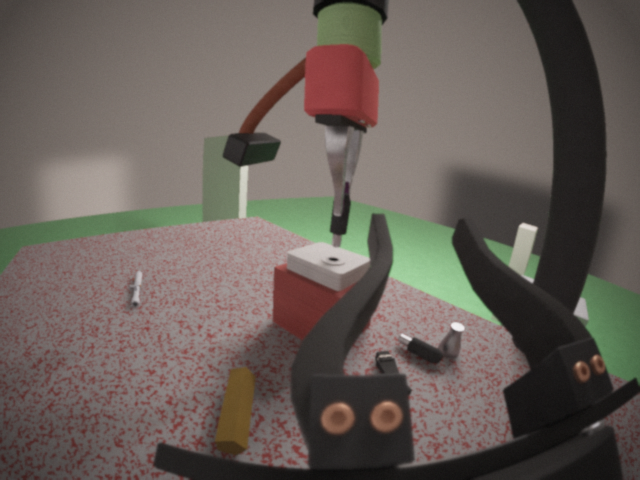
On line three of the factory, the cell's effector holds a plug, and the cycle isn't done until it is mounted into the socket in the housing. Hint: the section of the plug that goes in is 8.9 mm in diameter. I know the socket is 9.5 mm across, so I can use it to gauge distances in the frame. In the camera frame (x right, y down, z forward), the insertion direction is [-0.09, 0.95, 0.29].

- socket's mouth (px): (333, 259)
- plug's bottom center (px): (335, 246)
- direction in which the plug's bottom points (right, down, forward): [-0.10, 0.93, 0.36]
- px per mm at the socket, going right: 1.1
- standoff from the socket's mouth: 1.11 cm
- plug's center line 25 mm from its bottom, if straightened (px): (339, 219)
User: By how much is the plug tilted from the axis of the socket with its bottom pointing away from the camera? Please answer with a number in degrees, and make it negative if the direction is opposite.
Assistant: 4
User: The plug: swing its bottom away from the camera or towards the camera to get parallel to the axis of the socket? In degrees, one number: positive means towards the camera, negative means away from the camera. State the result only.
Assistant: 4
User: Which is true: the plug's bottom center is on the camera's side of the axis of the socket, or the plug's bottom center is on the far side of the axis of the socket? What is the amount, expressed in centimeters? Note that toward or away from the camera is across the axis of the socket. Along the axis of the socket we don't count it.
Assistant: Hard to tell from this view: somewhere between 0.00 cm and 1.10 cm to the far side. A closer look or another angle would help.
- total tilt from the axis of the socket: 4°
